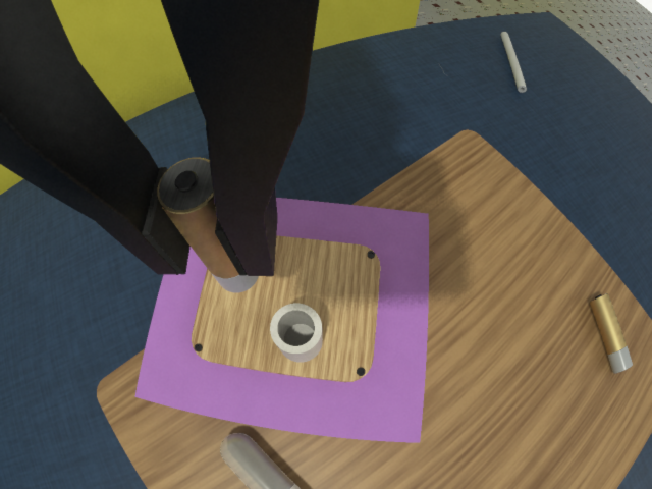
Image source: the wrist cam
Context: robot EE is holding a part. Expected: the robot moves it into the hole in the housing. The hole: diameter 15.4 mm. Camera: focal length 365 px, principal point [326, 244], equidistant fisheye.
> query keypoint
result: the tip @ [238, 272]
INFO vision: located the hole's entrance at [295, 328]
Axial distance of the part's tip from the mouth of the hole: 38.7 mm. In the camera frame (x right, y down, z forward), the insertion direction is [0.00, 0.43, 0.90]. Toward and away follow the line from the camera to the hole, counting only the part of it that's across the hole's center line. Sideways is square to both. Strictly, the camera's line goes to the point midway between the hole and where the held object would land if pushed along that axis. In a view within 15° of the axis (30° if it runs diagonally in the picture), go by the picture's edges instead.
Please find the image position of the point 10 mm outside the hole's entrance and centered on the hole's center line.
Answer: [293, 322]
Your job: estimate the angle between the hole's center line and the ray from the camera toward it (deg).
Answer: 13
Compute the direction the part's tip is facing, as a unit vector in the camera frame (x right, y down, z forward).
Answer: [0.00, 0.43, 0.90]
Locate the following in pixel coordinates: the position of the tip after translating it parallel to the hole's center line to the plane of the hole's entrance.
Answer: [258, 305]
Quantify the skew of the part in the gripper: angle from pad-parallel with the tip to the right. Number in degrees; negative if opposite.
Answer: 0
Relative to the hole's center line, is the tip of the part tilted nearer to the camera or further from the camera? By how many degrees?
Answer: 0°
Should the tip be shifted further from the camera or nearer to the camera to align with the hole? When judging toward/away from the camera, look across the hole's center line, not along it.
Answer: Nearer
